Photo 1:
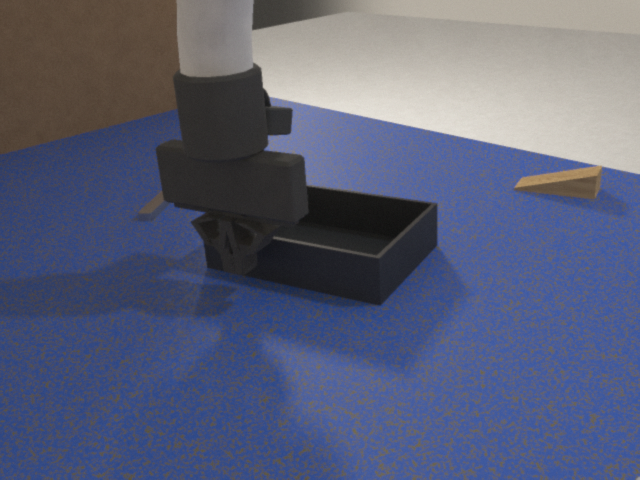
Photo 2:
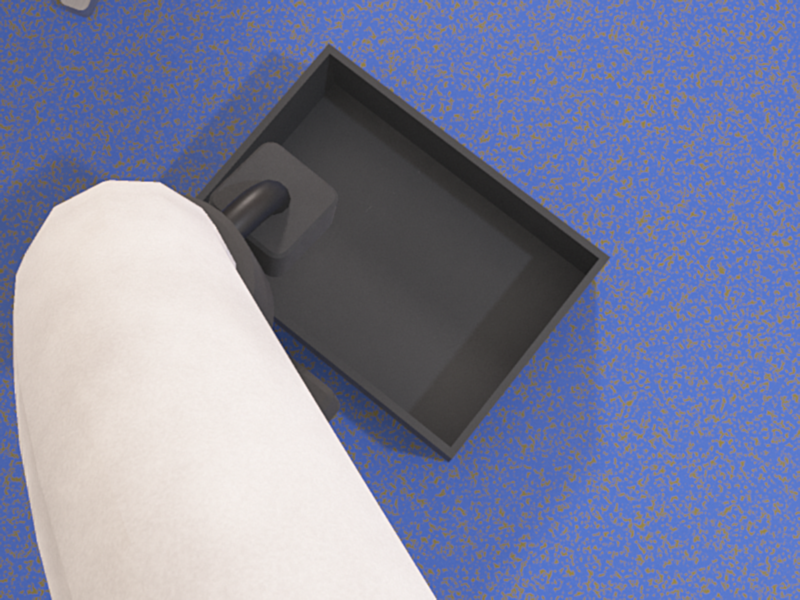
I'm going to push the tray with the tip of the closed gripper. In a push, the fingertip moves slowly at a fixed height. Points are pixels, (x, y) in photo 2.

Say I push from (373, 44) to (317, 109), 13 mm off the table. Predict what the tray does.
It slides, and turns counterclockwise by about 15° (seen from above).
